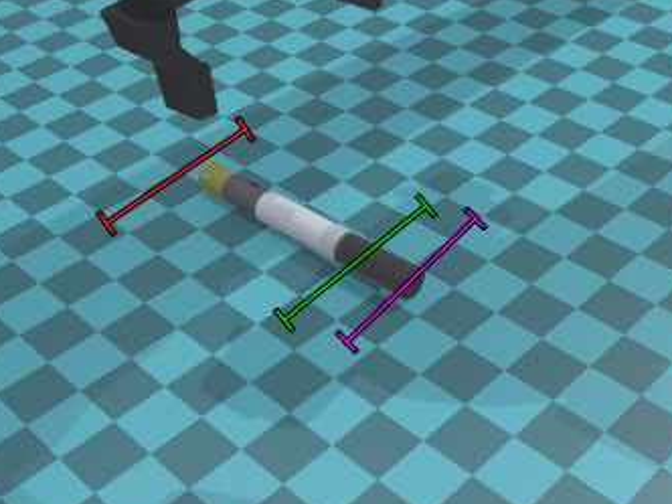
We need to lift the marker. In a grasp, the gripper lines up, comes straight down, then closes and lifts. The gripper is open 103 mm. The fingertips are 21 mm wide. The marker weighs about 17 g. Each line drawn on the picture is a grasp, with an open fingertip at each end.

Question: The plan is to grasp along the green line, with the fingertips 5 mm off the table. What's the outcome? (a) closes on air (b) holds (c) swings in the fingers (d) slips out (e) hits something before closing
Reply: b
